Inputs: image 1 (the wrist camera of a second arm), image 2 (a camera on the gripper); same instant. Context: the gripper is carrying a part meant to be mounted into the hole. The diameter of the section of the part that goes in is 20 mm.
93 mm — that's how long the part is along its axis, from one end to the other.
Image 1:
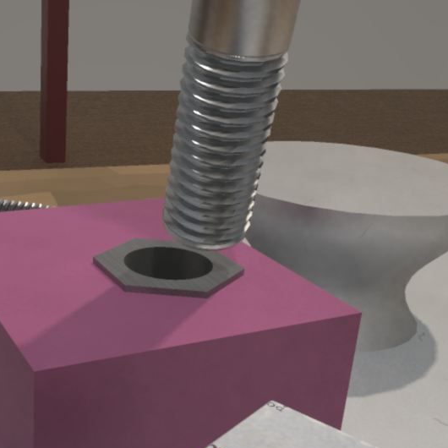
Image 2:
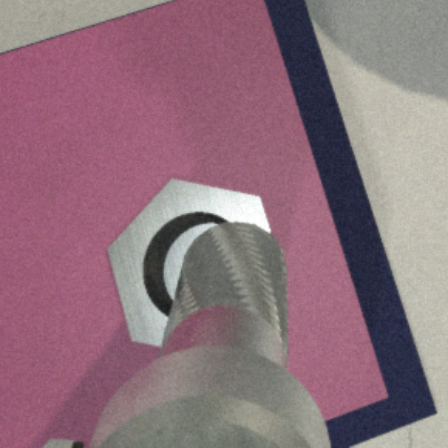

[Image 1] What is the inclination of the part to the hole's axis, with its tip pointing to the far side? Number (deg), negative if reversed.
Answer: 18
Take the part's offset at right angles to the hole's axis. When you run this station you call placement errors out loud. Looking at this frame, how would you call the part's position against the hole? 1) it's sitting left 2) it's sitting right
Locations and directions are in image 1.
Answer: 2
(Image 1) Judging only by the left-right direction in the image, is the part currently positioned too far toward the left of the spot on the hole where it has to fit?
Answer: No
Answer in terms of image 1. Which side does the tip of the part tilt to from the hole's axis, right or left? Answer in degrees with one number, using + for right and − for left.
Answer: -4
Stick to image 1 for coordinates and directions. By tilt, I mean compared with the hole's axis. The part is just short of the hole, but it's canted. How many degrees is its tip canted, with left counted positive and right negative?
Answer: +4°
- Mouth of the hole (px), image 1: (168, 262)
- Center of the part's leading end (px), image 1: (204, 225)
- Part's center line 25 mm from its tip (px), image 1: (221, 129)
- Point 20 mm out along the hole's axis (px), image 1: (174, 178)
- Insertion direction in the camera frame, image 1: [-0.05, 0.93, 0.36]
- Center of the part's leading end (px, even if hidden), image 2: (234, 271)
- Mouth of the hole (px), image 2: (197, 267)
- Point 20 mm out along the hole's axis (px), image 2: (191, 266)
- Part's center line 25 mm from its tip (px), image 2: (228, 320)
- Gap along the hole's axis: 9 mm
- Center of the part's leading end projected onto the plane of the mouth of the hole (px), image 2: (235, 272)
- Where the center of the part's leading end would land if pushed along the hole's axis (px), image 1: (200, 264)
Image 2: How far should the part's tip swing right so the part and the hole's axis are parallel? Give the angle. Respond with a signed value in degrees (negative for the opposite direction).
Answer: 0
